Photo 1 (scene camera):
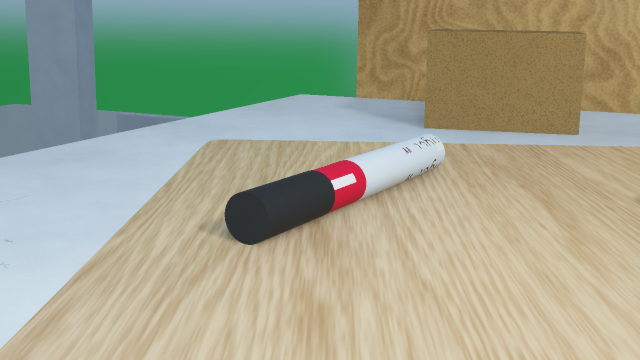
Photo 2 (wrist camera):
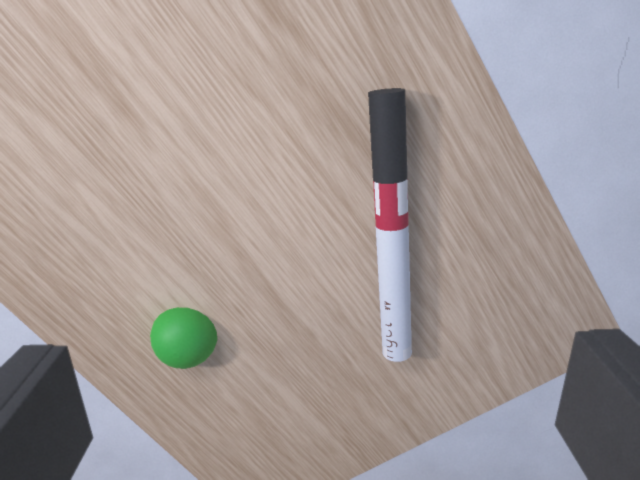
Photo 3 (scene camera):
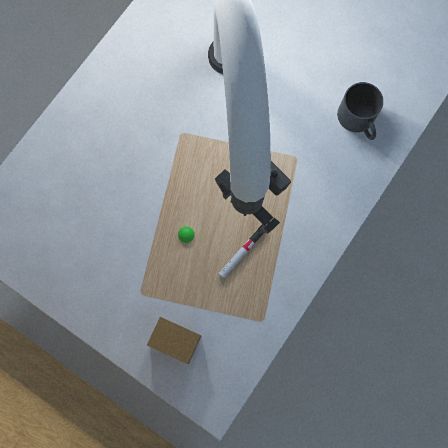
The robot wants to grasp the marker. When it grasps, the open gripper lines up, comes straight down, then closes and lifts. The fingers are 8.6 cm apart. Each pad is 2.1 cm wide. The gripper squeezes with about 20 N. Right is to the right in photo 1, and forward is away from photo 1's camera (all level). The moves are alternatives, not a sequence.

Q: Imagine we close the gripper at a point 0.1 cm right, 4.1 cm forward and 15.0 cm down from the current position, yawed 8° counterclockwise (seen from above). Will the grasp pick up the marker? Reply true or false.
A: true

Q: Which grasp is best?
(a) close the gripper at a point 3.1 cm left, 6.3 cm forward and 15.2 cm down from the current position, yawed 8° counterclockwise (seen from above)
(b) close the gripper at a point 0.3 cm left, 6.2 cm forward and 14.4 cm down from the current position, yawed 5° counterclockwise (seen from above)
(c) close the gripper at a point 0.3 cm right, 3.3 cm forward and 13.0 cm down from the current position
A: (a)

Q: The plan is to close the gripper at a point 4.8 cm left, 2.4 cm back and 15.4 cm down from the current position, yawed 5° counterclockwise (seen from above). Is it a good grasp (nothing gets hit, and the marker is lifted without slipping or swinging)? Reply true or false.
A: false

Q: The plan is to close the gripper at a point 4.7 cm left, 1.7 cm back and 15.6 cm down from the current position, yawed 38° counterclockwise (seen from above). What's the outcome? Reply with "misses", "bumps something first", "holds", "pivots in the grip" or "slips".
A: slips

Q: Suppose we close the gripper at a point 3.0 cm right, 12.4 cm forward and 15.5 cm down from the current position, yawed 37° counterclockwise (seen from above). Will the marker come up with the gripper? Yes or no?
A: No

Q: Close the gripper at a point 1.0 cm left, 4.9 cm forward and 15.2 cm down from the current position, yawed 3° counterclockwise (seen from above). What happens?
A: It's held firmly, and lifts cleanly.

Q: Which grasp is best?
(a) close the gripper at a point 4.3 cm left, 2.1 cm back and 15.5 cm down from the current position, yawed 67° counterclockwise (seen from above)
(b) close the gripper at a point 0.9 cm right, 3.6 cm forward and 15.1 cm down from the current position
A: (b)

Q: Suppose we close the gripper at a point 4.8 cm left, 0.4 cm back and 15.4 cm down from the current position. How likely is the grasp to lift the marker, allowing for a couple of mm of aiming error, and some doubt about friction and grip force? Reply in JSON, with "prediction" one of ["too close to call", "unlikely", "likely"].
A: {"prediction": "likely"}
